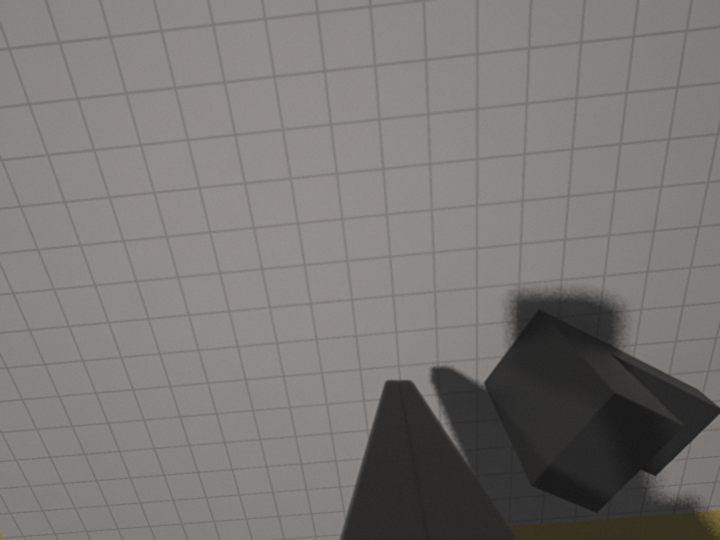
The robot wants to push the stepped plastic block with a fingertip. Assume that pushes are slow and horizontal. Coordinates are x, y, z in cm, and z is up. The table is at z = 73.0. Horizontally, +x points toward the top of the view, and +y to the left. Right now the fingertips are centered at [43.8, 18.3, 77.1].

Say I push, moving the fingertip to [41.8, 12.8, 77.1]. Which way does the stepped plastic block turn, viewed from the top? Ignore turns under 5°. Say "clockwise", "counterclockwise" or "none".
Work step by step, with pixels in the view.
The push goes from [398, 386] to [585, 442].
In the view, it goes mostly right.
The center of mass is at [589, 403]. Projected to the push's height, it's at [630, 456].
The push's line passes through the center of mass.
Pushing right, through the center of mass, slides it with almost no turn.
Answer: none
